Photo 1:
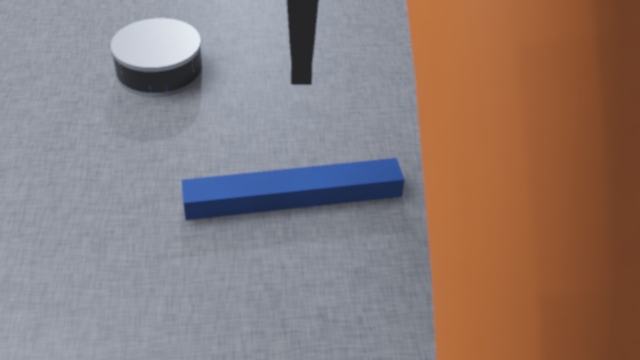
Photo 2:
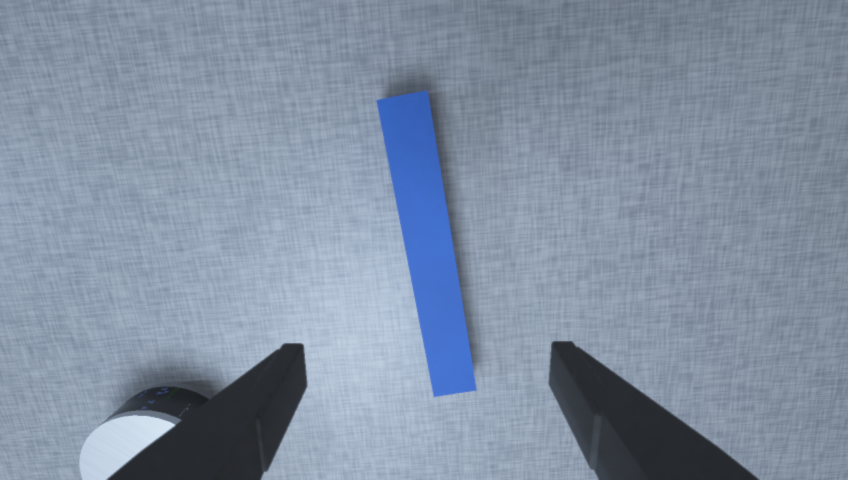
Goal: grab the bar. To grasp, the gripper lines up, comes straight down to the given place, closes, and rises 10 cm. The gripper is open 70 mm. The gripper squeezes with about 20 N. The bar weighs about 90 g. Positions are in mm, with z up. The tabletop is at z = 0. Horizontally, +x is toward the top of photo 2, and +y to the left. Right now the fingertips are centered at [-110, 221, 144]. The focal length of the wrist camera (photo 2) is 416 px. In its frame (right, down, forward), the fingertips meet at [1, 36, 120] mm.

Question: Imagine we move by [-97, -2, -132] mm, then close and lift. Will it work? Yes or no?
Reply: Yes

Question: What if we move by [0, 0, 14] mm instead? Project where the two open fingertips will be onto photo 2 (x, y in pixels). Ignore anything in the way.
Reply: [291, 393] and [564, 391]

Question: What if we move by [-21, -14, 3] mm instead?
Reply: [356, 434] and [594, 432]

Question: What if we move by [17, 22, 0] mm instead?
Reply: [224, 309] and [475, 307]

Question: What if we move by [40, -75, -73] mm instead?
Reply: [519, 193] and [680, 191]
